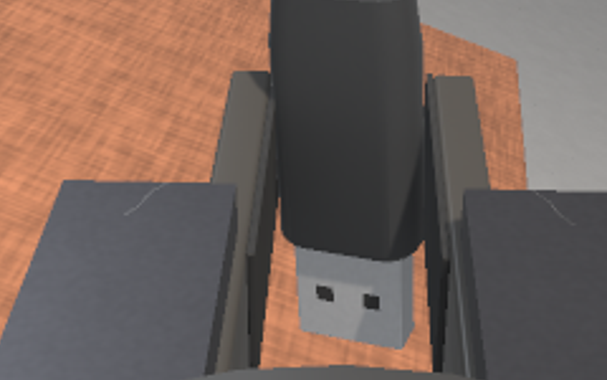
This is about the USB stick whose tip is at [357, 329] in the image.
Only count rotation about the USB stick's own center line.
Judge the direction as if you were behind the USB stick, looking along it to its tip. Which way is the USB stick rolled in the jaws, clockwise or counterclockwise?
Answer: Clockwise
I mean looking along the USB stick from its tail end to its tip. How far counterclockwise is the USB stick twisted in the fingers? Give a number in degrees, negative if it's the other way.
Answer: -19.7
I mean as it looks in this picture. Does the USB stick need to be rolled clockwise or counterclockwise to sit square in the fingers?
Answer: Counterclockwise
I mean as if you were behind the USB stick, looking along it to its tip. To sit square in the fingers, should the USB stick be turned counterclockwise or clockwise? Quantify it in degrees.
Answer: Counterclockwise, 19.7 deg
